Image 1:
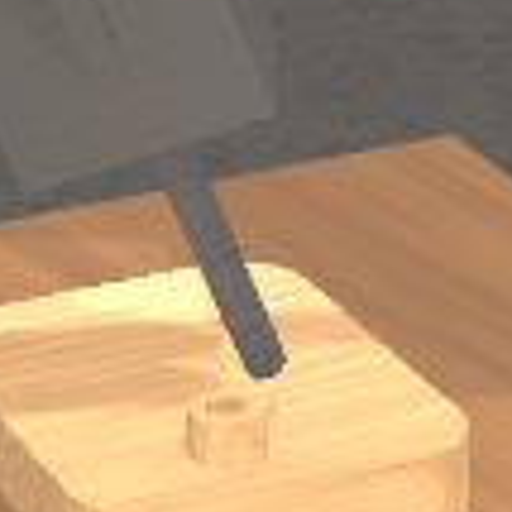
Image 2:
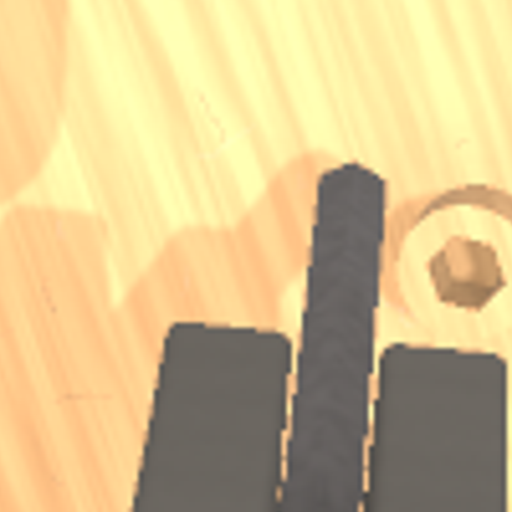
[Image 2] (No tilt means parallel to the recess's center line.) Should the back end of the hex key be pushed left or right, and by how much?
Left, 7.2°

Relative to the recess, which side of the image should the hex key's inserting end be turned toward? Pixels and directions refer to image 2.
Right

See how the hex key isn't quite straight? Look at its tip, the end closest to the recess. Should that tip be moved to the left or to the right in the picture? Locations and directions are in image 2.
Right

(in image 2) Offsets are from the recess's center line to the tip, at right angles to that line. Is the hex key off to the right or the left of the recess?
It's off to the left.

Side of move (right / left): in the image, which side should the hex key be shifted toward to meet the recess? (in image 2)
Right

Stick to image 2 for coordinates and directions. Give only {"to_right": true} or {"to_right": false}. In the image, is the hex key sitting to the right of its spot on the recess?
{"to_right": false}

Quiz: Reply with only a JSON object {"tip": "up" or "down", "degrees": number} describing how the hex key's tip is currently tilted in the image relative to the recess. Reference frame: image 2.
{"tip": "up", "degrees": 19.3}

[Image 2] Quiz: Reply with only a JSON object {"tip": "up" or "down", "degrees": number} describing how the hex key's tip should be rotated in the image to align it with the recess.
{"tip": "down", "degrees": 19.3}

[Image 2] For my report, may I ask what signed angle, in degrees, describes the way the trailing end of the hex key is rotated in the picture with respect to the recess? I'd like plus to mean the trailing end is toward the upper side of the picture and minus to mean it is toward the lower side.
-19.3°

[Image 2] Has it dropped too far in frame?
No
